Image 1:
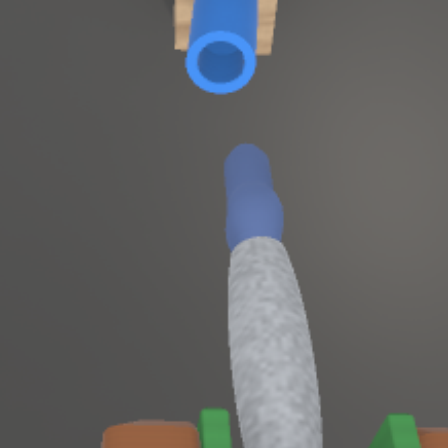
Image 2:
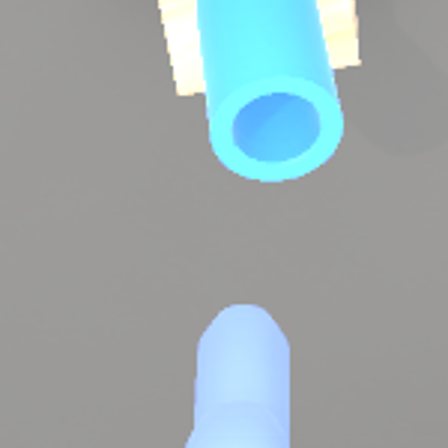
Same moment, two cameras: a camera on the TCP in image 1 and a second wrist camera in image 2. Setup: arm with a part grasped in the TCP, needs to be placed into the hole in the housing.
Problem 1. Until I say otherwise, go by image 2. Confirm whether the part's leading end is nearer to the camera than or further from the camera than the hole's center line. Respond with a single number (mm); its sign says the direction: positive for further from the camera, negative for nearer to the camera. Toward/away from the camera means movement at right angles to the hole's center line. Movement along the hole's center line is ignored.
-0.6
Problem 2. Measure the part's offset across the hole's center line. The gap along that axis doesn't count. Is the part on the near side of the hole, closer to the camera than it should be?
Yes
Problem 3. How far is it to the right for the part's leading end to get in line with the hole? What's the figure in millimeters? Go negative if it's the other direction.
3.8
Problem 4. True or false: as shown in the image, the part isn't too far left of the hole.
False
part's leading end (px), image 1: (244, 155)
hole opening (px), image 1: (220, 63)
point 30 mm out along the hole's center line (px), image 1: (205, 229)
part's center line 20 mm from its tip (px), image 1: (261, 283)
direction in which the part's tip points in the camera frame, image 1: [-0.03, -0.82, 0.58]
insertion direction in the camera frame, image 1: [0.10, -0.81, 0.57]
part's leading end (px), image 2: (244, 325)
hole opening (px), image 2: (276, 129)
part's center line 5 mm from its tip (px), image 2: (242, 396)
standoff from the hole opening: 16.7 mm
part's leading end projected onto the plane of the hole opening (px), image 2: (219, 131)
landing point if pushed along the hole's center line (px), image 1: (249, 70)
